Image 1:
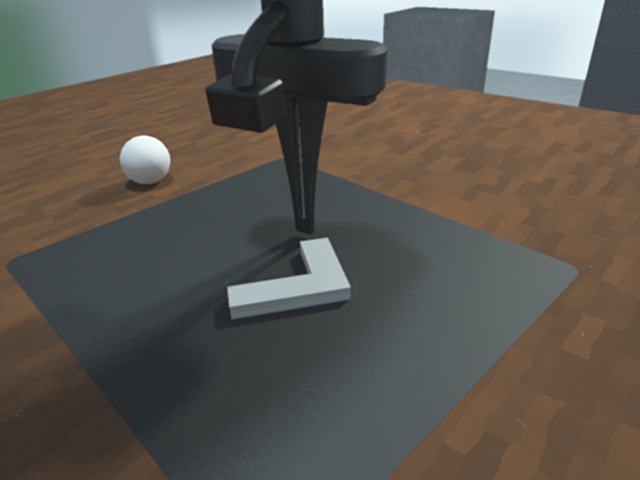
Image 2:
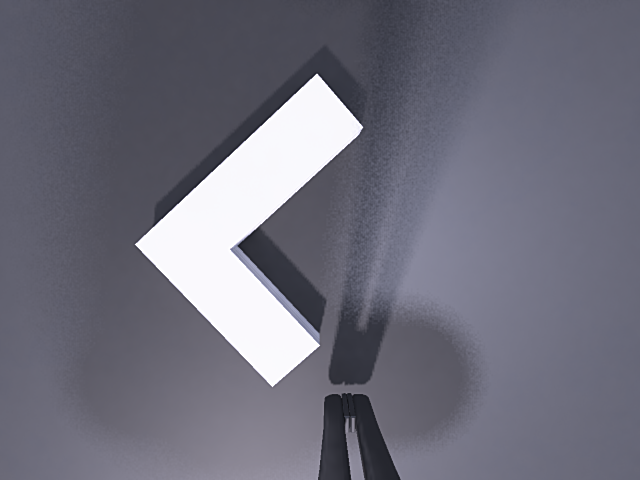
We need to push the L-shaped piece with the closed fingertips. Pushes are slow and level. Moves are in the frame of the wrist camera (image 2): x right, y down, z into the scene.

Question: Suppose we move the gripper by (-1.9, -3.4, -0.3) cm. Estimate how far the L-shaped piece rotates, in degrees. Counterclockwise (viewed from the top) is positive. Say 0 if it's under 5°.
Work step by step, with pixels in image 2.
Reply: The push goes from (346, 400) to (294, 309).
In image 2, it goes mostly up.
The center of mass is at (252, 233).
The push's line passes through the center of mass.
Pushing up, through the center of mass, slides it with almost no turn.
Answer: 0

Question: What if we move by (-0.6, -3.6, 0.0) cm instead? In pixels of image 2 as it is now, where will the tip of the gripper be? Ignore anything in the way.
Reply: (329, 303)

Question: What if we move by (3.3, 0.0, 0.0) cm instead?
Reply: (433, 400)

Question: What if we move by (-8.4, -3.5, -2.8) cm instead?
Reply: (61, 327)
